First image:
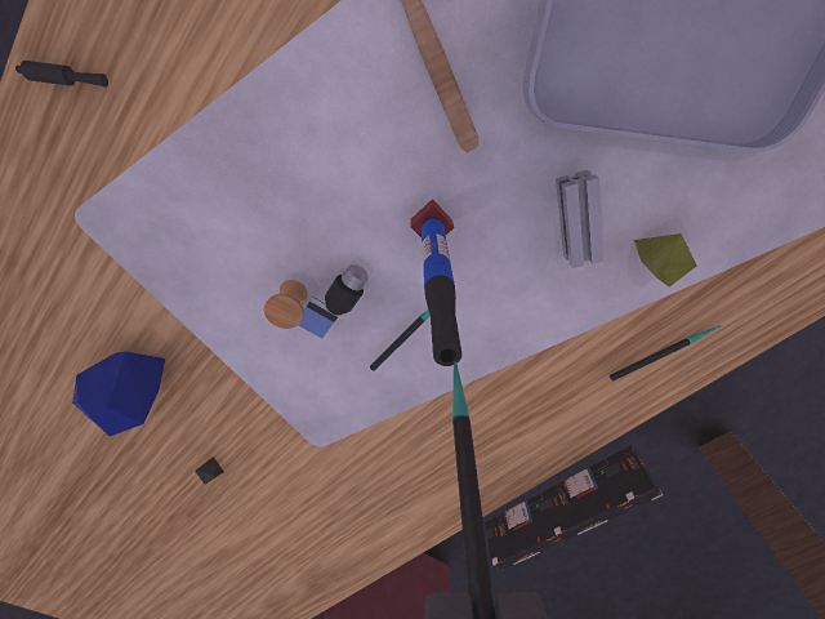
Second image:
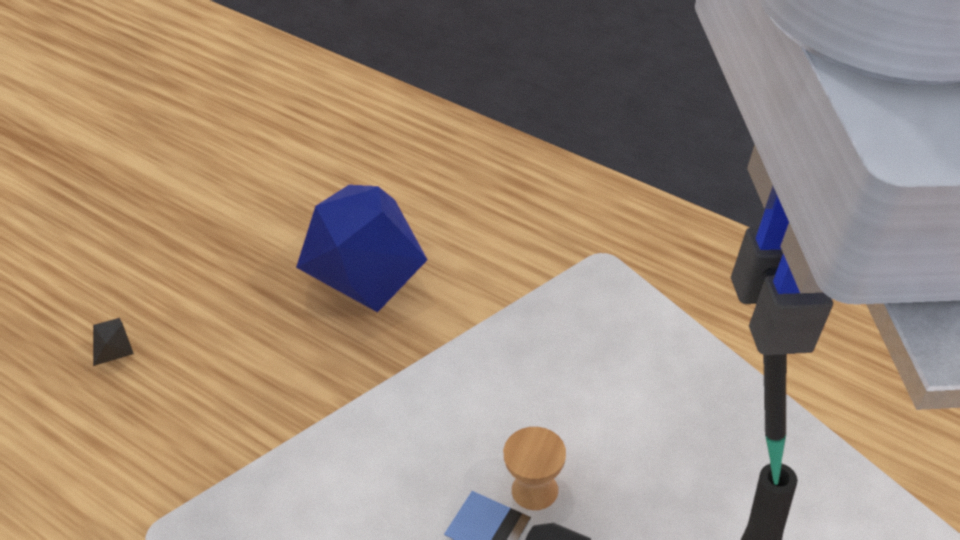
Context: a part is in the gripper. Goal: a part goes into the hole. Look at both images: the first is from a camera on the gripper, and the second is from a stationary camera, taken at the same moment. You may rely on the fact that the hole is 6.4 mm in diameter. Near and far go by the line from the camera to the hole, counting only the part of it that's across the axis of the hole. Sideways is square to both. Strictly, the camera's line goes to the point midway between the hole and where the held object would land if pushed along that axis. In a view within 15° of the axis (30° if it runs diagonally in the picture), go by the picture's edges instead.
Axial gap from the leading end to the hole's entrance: 1.7 mm
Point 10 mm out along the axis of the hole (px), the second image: (784, 457)
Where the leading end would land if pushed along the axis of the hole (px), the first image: (454, 359)

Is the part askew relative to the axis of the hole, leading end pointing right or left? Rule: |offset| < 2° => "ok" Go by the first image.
ok

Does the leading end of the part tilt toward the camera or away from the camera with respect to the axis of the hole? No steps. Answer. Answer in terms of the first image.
Toward

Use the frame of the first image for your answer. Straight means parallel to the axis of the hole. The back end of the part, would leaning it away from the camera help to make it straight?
No
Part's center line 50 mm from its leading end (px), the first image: (469, 496)
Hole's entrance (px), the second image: (778, 477)
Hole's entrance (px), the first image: (447, 355)
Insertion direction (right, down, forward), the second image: [0.04, 0.69, 0.72]
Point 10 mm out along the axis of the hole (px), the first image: (449, 373)

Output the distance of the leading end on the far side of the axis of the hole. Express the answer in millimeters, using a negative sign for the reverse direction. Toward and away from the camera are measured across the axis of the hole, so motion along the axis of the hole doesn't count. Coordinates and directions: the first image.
2.2

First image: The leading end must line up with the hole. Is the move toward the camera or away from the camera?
Toward
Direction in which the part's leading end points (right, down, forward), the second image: [0.19, 0.67, 0.72]
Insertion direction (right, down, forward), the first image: [0.00, -0.52, 0.85]
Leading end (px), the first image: (455, 362)
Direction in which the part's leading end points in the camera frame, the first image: [0.00, -0.65, 0.76]
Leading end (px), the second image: (776, 482)
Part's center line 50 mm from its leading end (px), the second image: (775, 377)
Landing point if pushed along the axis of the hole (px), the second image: (775, 485)

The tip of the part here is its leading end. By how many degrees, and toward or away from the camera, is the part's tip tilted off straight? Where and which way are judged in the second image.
4 degrees, away from the camera.

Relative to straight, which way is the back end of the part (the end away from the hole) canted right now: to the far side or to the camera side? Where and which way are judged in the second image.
Camera side

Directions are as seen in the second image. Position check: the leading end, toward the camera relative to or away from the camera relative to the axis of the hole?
Toward
